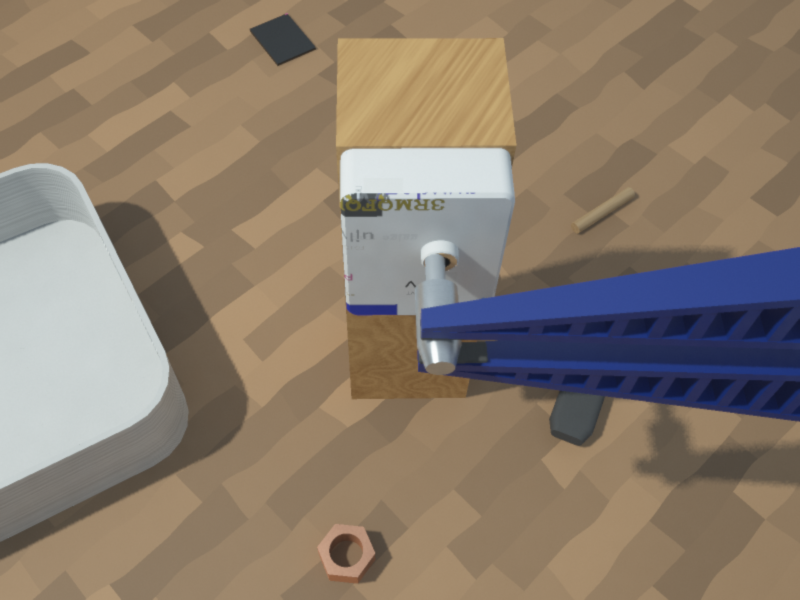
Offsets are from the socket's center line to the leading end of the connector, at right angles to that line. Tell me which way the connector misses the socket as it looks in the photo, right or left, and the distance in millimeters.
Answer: Left, 1.5 millimeters
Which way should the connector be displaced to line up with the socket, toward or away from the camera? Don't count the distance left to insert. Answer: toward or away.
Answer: away
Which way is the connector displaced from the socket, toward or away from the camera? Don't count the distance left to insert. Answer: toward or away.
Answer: toward
